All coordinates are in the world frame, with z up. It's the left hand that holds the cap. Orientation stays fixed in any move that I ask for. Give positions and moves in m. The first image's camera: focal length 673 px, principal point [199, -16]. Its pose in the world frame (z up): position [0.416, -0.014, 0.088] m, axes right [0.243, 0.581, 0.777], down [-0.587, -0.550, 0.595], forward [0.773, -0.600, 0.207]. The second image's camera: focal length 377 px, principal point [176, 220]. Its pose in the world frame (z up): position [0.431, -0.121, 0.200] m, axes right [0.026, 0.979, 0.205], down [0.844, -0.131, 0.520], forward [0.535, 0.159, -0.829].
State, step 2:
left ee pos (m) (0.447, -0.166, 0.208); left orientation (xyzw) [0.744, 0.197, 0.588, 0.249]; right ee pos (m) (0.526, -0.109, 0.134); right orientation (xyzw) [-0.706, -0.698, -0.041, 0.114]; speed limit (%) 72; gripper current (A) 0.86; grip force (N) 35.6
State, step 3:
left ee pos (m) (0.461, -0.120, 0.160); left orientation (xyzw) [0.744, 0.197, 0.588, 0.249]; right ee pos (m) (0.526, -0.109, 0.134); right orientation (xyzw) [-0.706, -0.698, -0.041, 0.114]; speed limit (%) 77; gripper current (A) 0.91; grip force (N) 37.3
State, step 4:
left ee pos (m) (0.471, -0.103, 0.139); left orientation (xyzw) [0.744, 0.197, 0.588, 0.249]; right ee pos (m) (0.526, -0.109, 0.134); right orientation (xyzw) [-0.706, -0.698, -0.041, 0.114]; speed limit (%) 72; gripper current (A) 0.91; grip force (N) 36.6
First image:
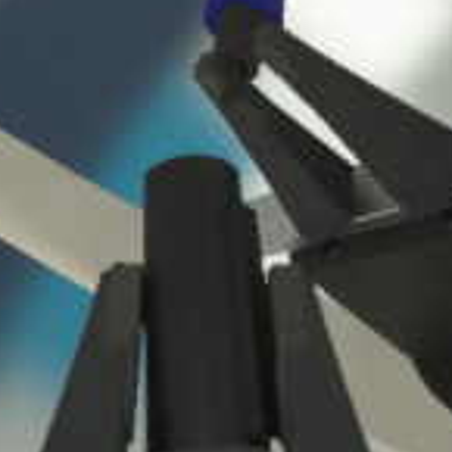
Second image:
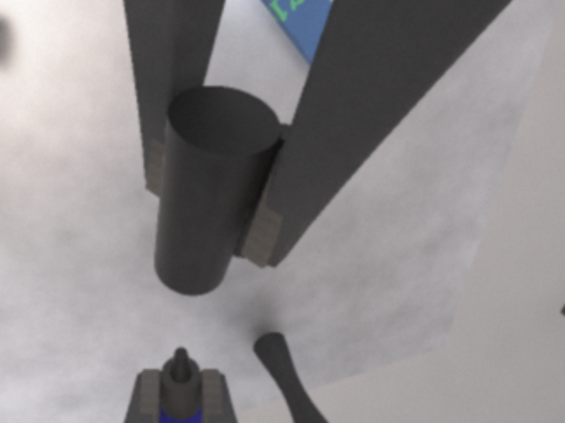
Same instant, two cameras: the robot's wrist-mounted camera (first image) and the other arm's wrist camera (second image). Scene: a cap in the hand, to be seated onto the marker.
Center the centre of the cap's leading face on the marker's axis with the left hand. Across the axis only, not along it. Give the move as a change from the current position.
(0.001, -0.004, 0.007)
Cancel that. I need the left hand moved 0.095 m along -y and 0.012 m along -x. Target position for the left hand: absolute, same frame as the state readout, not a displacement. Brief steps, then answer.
Now at (0.471, -0.103, 0.139)
Move by (-0.012, -0.095, 0.000)
x: 0.471 - 0.012 = 0.459
y: -0.103 - 0.095 = -0.198
z: 0.139 + 0.000 = 0.139
=> (0.459, -0.198, 0.139)
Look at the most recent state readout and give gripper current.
0.91 A
